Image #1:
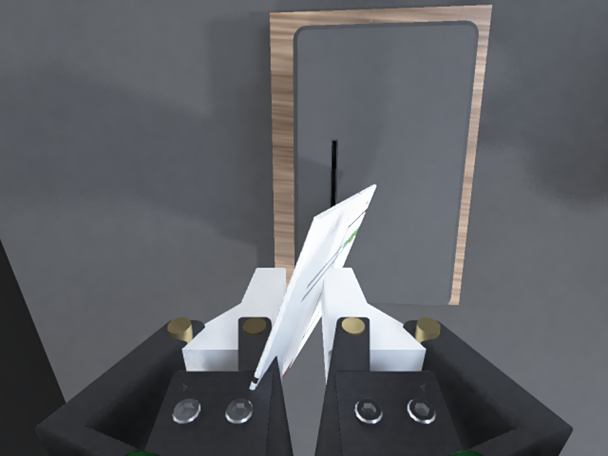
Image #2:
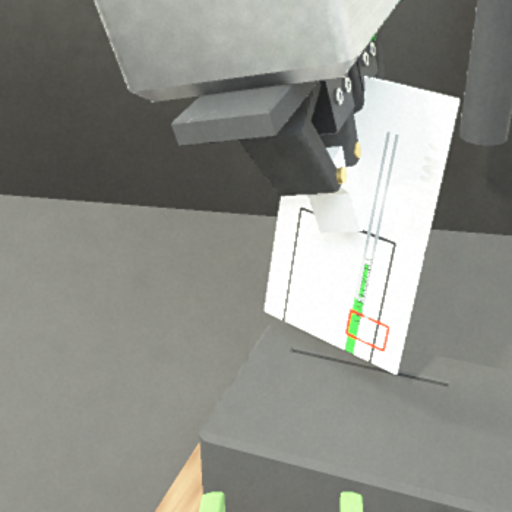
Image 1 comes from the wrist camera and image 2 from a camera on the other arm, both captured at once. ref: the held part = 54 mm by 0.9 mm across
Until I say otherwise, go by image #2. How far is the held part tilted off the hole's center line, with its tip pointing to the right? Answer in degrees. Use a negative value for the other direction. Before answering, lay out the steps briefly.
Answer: Tip at (327, 340)
50 mm back along its center line: (353, 197)
If it were straight, that would be at (335, 204)
The difference has a component of 16.8 px to the right
At about 3.31 px/mm, that's 16.8 / 3.31 = 5.1 mm
Its rear end leans asin(5.1 / 50) = 6° that way, so its tip points to the left
Final answer: -6
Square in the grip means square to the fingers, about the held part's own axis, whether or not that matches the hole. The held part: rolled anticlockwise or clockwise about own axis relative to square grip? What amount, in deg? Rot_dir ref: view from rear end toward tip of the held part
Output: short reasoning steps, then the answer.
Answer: Across its tip, its midline runs from (268, 312) to (392, 372)
Square in the fingers, that would run from (255, 321) to (402, 361)
So it's rolled about 21° clockwise
Final answer: 21 degrees clockwise
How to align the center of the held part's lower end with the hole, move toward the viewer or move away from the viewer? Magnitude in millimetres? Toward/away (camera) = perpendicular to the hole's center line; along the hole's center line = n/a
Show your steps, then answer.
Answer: Tip at (327, 340), hole at (368, 366)
Gap along the axis ≈ 11.6 mm
Pushed straight in, it lands at (325, 368)
Its miss has a component of 6.1 px toward the viewer
Scale that way ≈ 1.81 px/mm
Offset = 6.1 / 1.81 = 3.4 mm
Final answer: 3.4 mm away
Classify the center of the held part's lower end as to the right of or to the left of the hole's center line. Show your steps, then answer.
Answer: Tip at (327, 340), hole at (368, 366)
Gap along the axis ≈ 11.6 mm
Pushed straight in, it lands at (325, 368)
Its miss has a component of 42.3 px to the left
Scale that way ≈ 2.93 px/mm
Offset = 42.3 / 2.93 = 14.4 mm
Final answer: left
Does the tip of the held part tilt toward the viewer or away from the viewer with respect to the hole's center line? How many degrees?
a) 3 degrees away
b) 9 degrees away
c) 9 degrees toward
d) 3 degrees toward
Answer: c
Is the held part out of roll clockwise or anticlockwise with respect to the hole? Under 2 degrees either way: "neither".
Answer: clockwise
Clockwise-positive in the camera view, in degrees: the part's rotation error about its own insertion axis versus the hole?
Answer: 20°
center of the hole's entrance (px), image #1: (332, 210)
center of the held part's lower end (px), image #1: (347, 250)
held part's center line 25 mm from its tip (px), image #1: (334, 268)
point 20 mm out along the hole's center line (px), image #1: (330, 220)
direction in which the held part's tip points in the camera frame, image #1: [0.28, -0.17, 0.95]
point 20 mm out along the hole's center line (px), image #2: (373, 317)
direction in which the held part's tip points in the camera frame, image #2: [-0.15, 0.91, 0.38]
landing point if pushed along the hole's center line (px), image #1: (347, 242)
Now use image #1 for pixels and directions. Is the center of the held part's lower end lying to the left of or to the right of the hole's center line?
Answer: right
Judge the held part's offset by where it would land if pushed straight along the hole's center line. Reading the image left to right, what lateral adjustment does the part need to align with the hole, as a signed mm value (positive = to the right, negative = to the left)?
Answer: -6.4 mm
